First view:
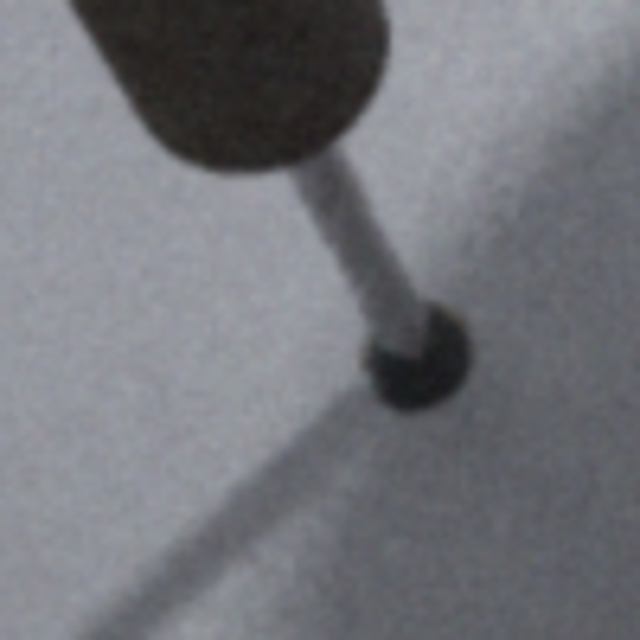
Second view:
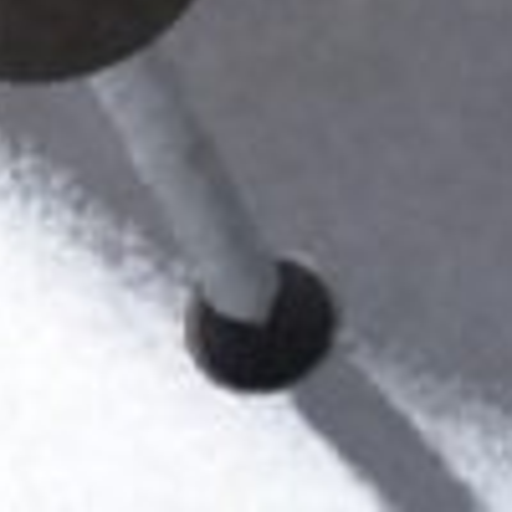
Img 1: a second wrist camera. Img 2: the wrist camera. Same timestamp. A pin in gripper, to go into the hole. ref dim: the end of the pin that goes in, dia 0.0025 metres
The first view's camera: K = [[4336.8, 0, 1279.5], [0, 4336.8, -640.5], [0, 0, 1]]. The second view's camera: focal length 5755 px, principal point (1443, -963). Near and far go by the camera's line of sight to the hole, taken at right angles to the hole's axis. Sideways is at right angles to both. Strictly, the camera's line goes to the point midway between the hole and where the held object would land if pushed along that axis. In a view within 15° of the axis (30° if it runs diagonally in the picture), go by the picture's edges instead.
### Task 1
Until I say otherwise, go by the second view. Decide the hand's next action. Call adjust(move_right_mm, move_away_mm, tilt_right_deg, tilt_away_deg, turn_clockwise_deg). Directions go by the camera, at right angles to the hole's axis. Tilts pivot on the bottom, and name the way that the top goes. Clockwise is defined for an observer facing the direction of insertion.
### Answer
adjust(0.0, 0.0, 0, 0, 0)
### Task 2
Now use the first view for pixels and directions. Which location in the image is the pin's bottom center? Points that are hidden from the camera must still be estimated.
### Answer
(416, 354)
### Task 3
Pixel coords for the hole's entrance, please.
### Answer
(417, 356)
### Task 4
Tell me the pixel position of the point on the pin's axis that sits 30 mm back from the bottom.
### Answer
(282, 98)
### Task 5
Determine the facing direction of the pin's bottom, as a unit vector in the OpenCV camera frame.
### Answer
[0.01, 0.53, 0.85]
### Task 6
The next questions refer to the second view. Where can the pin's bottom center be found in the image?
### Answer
(261, 319)
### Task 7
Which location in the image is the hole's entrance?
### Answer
(263, 320)
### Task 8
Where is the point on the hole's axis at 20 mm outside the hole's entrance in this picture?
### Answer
(152, 102)
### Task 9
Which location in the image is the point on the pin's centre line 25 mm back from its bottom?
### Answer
(117, 44)
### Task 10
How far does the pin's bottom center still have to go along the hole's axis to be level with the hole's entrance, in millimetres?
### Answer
0 mm
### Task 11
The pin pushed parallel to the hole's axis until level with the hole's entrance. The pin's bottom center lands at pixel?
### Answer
(261, 320)
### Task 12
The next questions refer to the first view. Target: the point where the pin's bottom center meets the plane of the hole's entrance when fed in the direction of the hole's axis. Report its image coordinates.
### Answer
(417, 355)
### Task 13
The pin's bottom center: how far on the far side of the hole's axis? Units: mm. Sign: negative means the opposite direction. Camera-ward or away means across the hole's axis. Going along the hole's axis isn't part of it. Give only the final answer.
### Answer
0
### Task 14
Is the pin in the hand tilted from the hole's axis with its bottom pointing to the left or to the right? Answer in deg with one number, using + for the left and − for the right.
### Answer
0
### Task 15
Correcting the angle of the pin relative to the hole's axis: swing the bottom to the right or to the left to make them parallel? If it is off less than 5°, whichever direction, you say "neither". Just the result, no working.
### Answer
neither
